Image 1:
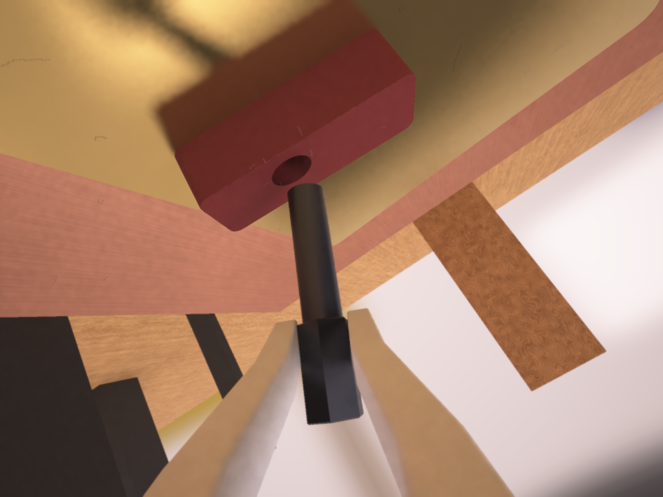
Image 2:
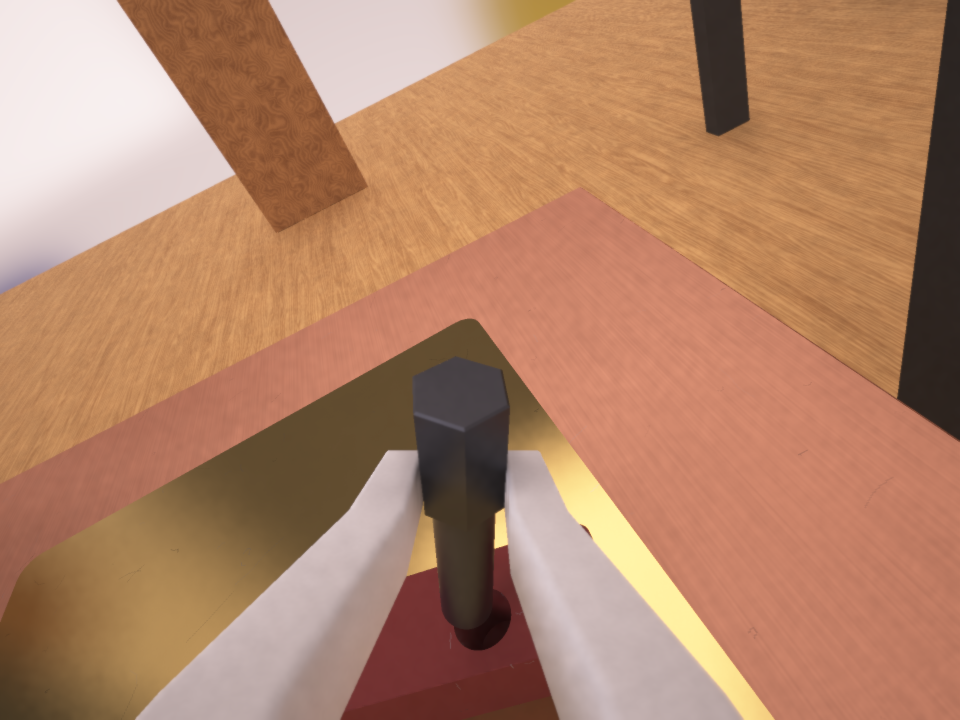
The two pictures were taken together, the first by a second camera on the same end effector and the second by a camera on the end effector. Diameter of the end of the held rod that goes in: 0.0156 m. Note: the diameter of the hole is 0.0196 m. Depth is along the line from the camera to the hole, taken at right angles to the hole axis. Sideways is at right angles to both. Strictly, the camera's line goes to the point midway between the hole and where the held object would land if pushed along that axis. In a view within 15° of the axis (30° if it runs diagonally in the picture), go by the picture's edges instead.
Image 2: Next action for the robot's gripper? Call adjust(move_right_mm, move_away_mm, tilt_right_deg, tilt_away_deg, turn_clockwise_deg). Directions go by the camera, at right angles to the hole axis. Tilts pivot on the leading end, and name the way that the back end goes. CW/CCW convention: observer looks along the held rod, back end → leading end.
adjust(0.6, 0.8, -16, 14, 0)
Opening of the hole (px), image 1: (291, 171)
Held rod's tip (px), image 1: (305, 192)
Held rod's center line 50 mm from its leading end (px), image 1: (321, 307)
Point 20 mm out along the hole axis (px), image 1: (313, 206)
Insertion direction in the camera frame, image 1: [-0.49, -0.81, 0.30]
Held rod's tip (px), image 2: (466, 603)
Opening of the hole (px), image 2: (482, 618)
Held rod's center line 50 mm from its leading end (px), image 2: (463, 507)
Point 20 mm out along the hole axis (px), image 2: (457, 588)
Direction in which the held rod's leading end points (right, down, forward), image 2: [0.00, 0.75, 0.66]
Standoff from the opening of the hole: 13 mm
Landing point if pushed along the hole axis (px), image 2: (482, 621)
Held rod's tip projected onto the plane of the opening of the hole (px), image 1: (291, 169)
